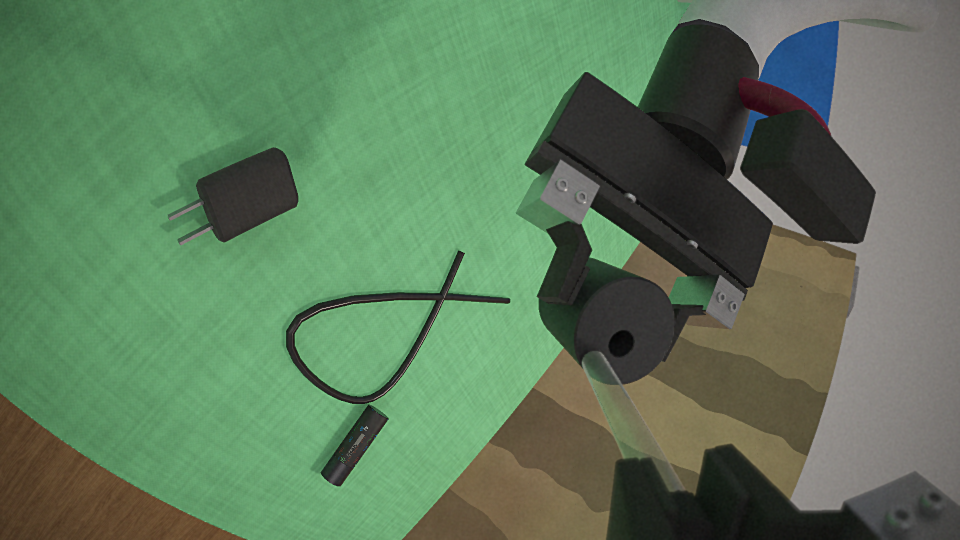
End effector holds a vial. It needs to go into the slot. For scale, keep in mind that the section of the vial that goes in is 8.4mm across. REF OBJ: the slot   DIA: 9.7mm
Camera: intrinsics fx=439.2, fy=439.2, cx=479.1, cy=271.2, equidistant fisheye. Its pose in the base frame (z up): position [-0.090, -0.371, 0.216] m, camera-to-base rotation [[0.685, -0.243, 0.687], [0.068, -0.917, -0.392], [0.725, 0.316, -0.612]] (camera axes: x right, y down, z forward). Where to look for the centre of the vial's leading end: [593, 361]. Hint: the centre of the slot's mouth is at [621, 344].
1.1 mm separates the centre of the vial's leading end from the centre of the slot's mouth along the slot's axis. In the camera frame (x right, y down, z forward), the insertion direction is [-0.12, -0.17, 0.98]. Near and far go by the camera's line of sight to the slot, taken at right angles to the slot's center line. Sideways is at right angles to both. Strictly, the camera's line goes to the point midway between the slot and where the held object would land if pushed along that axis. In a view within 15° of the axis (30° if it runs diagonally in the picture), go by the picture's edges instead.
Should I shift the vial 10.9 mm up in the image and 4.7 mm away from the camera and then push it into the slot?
Not yet. Swing the vial's rear end 6° up in the image and 8° away from the camera, pivoting on its tip. Then make that move, and push it straight in.
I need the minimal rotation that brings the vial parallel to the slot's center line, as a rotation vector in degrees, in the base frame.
[2, 10, -2]
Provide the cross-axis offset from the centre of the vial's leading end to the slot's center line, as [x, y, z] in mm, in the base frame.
[8.8, 5.4, 5.8]
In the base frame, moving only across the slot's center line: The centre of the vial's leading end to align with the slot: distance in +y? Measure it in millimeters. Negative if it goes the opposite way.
5.4
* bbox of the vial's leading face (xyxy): [582, 351, 603, 371]
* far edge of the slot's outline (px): [630, 351]
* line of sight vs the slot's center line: 32°
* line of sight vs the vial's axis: 24°
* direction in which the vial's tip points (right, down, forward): [0.05, -0.16, 0.99]
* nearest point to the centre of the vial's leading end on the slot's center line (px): [622, 345]
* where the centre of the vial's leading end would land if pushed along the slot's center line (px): [592, 360]
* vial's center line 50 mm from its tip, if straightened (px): [664, 432]
